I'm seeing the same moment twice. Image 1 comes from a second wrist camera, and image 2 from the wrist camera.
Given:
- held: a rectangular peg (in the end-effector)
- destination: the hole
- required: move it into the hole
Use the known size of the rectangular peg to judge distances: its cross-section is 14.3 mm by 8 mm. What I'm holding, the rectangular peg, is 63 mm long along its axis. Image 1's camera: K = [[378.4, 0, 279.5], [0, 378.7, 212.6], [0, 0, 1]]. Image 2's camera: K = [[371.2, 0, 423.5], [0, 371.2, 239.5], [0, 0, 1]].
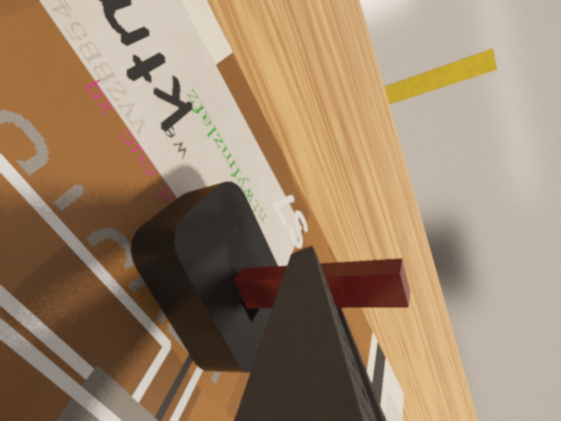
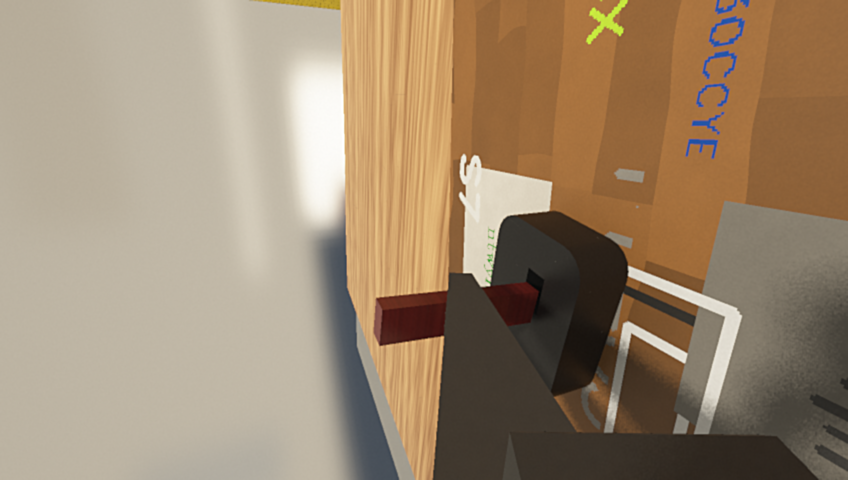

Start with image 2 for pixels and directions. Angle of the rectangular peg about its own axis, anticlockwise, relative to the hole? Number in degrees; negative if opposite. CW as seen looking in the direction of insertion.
+3
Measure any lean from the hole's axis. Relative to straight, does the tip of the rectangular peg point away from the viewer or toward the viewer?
away
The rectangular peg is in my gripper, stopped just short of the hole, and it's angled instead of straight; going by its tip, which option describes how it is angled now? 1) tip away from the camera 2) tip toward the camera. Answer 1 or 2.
1
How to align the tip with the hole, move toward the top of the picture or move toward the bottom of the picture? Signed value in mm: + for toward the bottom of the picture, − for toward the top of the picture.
-4.0
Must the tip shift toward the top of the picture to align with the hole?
Yes
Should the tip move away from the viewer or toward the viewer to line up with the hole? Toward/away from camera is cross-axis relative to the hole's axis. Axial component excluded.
Toward
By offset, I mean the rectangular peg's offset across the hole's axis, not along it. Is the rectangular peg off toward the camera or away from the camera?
away from the camera
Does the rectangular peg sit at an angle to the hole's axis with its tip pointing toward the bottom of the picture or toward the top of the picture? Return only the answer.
Down
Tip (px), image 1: (244, 288)
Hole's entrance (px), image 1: (248, 299)
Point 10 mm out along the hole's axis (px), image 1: (269, 297)
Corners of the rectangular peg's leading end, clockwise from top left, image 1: (242, 268), (254, 294), (247, 308), (233, 280)
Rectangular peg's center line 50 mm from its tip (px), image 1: (366, 284)
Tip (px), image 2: (528, 302)
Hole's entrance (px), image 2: (532, 291)
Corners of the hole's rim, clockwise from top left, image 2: (528, 267), (544, 279), (536, 315), (521, 301)
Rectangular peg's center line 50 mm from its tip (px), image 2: (413, 317)
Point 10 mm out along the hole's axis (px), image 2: (511, 295)
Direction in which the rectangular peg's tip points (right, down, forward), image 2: [0.92, -0.04, 0.38]
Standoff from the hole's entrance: 0.7 mm
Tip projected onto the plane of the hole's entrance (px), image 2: (529, 302)
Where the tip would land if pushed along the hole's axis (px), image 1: (243, 288)
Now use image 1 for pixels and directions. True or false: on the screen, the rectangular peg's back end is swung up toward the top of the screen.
False
